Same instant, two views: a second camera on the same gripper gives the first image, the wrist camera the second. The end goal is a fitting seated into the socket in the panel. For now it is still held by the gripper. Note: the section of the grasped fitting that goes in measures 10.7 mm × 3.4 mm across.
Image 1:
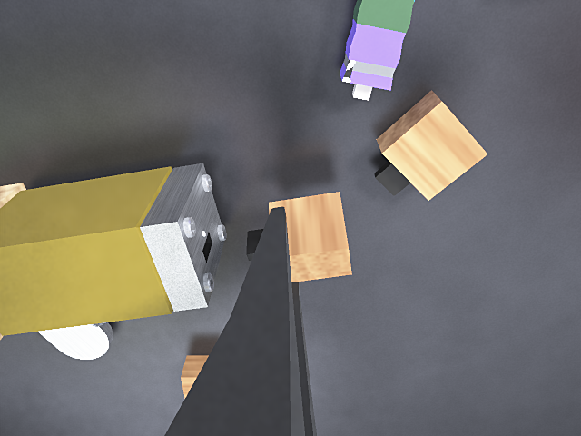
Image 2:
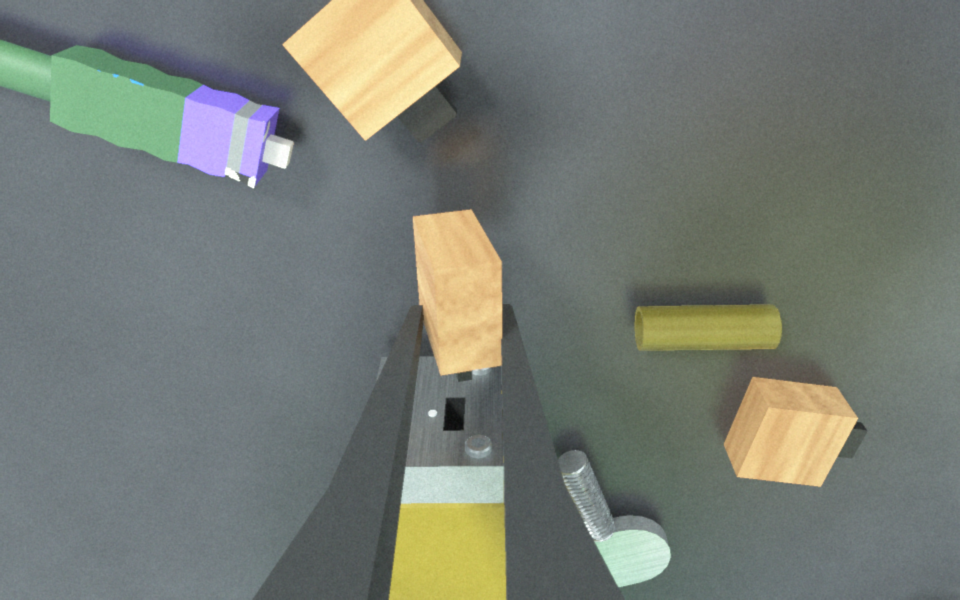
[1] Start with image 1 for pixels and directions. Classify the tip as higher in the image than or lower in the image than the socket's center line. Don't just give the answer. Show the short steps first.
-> Tip at (248, 245), socket at (207, 246)
Gap along the axis ≈ 13.6 mm
Pushed straight in, it lands at (209, 251)
Its miss has a component of 4.7 px toward the bottom of the picture
Scale that way ≈ 2.94 px/mm
Offset = 4.7 / 2.94 = 1.6 mm
Answer: lower

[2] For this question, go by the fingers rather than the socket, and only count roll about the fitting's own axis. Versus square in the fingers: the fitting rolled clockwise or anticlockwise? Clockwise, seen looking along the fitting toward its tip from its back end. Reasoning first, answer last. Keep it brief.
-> Across its tip, its midline runs from (247, 257) to (248, 234)
Square in the fingers, that would run from (246, 254) to (249, 237)
So it's rolled about 14° anticlockwise
Answer: anticlockwise

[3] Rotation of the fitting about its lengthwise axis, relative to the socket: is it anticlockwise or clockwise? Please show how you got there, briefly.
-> Across its tip, its midline runs from (247, 257) to (248, 234)
Matched to the socket, that would run from (246, 254) to (249, 237)
So it's rolled about 14° anticlockwise
Answer: anticlockwise
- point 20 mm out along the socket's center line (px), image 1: (265, 238)
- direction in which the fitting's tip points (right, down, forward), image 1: [-0.99, 0.14, 0.10]
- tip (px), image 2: (460, 367)
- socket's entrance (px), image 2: (454, 413)
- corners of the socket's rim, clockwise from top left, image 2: (445, 397), (465, 397), (463, 430), (442, 430)
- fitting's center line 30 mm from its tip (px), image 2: (454, 251)
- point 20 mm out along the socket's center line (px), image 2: (450, 345)
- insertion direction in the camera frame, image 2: [0.02, 0.86, 0.51]
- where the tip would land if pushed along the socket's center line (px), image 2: (462, 413)
